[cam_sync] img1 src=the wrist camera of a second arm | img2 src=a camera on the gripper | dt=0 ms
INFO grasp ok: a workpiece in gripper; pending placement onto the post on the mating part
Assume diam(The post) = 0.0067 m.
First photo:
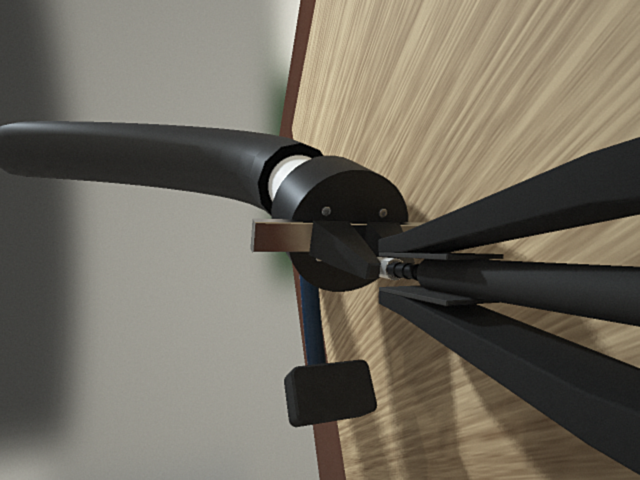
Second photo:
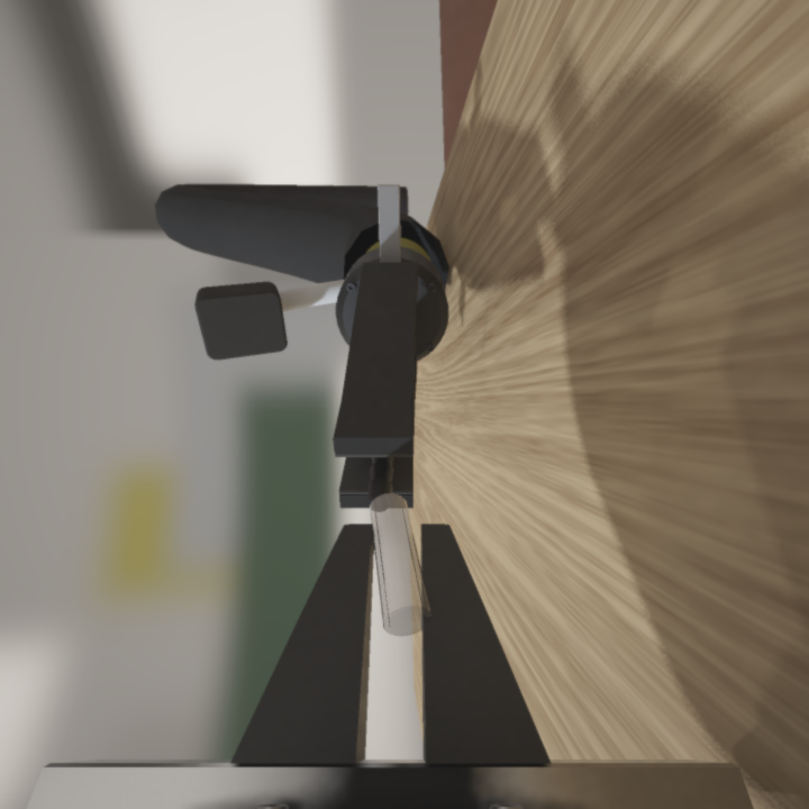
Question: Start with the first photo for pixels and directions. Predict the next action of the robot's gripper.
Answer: Swing the workpiece's back end 9 deg nearer to the camera, pivoting on its leading end. Move the workpiece 2 mm nearer to the camera. Then slide it straight on.
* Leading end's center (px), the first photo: [395, 269]
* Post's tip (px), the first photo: [391, 269]
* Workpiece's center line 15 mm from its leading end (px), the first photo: [384, 267]
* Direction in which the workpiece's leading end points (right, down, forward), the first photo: [0.19, 0.00, -0.98]
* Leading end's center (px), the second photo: [388, 506]
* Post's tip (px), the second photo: [378, 504]
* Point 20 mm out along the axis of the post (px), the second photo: [373, 570]
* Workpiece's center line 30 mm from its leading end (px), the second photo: [406, 615]
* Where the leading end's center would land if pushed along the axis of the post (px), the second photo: [388, 504]
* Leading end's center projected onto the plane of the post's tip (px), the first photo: [396, 269]
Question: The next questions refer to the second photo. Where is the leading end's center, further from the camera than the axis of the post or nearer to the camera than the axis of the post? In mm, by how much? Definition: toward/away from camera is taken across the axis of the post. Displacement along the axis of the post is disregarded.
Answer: 0 mm
